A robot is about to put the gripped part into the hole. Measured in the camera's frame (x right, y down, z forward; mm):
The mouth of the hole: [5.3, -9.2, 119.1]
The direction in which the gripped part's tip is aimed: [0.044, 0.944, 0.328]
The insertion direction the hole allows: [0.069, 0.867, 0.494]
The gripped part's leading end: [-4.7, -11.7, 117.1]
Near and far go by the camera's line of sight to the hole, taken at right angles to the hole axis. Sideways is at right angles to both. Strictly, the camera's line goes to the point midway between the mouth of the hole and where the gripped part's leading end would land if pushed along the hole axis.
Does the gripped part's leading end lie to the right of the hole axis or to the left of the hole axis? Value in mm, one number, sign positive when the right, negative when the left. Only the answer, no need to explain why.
-9.8
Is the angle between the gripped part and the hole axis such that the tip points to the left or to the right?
Left
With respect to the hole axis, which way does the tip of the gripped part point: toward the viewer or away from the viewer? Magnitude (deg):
10° toward
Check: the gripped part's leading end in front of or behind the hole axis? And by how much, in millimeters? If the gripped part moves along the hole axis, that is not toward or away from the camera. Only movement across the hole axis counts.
0.2 mm in front
